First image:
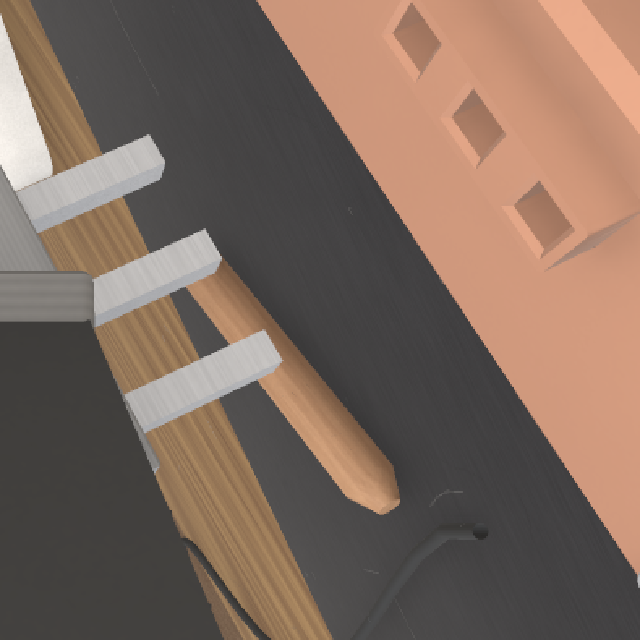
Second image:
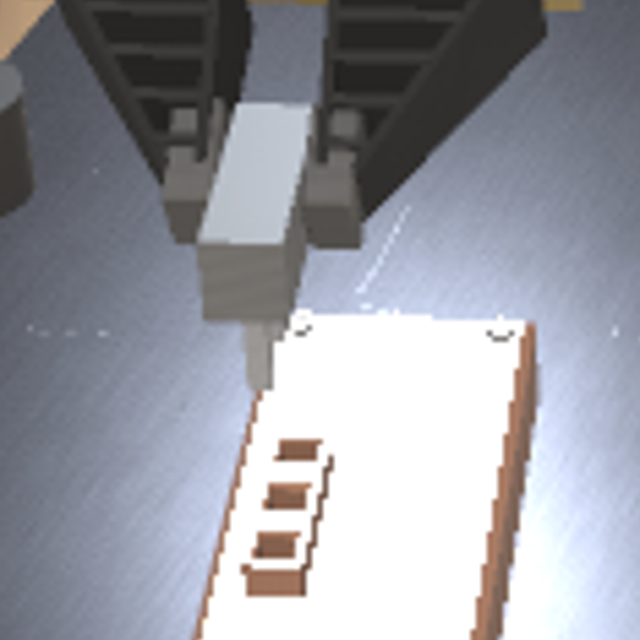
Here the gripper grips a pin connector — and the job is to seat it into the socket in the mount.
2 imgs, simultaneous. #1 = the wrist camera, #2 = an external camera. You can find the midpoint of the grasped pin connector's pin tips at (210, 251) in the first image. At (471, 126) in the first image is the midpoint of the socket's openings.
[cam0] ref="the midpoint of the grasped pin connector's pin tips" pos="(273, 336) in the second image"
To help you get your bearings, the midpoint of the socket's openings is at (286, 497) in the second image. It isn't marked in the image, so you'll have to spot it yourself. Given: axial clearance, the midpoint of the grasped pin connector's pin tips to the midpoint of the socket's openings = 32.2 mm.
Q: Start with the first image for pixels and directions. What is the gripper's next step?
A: It's lined up and straight, so guide it straight in.
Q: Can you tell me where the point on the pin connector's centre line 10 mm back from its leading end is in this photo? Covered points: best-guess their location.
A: (123, 290)
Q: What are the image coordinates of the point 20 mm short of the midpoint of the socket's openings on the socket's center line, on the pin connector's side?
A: (310, 200)
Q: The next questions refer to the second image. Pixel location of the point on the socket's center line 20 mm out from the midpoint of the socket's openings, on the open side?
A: (278, 399)
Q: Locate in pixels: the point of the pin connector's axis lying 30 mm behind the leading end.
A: (259, 179)
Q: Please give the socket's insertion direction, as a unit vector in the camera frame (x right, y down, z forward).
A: [0.01, 0.83, 0.56]
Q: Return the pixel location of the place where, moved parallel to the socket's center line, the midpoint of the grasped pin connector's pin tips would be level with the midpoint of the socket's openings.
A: (287, 495)
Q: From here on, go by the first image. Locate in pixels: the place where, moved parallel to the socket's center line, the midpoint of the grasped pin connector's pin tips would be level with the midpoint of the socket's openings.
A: (474, 129)
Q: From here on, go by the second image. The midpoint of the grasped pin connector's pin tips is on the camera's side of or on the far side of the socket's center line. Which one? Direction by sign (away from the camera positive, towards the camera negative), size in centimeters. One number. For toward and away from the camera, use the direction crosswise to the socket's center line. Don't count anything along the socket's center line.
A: 0.0
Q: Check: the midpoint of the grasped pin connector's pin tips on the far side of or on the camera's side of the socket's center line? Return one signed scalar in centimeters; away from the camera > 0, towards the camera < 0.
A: 0.0
